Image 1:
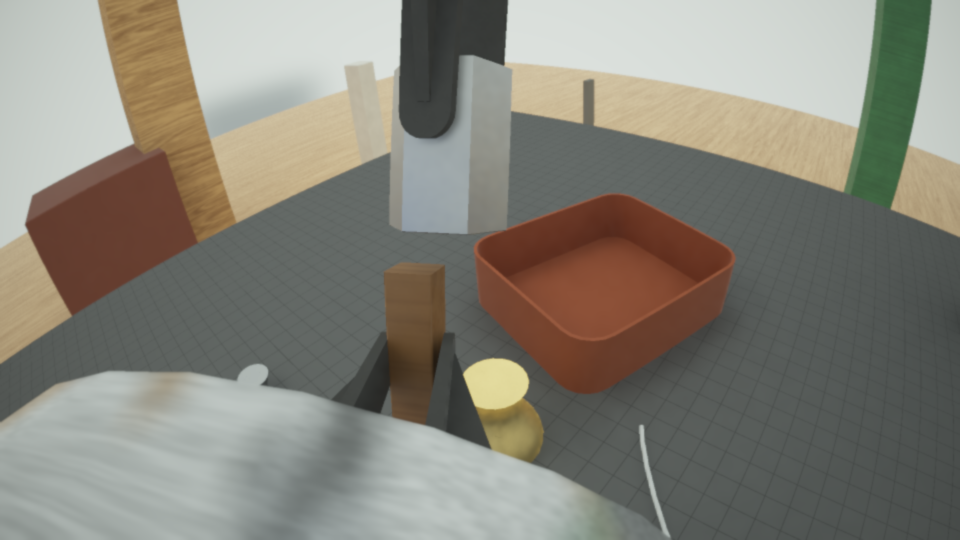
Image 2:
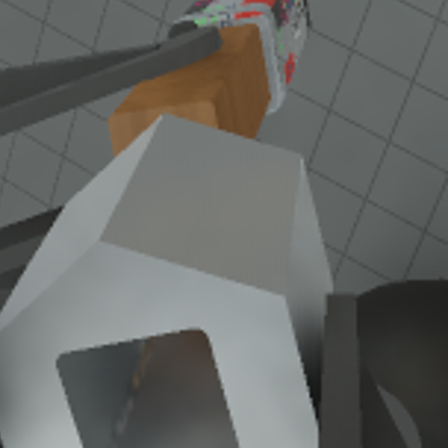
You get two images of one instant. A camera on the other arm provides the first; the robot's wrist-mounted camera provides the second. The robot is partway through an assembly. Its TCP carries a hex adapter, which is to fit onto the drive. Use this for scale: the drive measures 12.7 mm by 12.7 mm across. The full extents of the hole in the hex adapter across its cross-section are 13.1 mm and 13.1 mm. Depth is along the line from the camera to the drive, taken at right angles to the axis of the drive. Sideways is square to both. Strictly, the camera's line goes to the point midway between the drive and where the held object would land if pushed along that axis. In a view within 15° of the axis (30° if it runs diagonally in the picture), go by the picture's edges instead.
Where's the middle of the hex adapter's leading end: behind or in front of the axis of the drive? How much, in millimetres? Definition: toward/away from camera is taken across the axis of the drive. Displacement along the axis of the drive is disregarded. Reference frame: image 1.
behind, 1.3 mm

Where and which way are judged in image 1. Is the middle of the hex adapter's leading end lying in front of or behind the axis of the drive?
behind

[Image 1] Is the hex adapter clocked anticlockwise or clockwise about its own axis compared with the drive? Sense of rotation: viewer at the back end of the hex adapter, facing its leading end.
anticlockwise

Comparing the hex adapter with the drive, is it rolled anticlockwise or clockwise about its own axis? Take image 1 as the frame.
anticlockwise
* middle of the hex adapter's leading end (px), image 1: (446, 228)
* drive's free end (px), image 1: (415, 268)
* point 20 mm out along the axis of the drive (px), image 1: (413, 189)
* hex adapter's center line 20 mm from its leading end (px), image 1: (448, 149)
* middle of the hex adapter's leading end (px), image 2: (199, 244)
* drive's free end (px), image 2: (169, 160)
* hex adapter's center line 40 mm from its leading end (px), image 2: (150, 405)
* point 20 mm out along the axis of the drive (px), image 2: (138, 212)
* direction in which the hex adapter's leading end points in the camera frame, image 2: [0.01, -0.26, 0.97]
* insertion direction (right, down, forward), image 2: [0.05, -0.24, 0.97]
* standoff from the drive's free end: 10.1 mm
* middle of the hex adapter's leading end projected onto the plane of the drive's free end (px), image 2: (211, 216)
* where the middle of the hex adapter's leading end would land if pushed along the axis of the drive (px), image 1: (446, 266)

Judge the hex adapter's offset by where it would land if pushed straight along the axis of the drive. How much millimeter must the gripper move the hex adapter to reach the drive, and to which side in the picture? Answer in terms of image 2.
7.4 mm to the left

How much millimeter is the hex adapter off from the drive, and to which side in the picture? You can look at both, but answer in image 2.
7.4 mm to the right
